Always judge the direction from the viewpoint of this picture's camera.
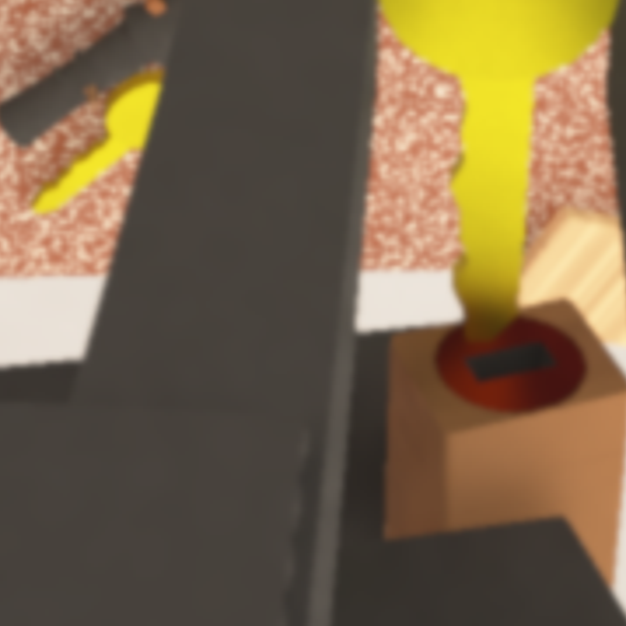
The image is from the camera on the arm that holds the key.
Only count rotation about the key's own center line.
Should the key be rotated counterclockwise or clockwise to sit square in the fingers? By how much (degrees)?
0°
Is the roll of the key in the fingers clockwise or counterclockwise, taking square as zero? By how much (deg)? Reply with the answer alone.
0°
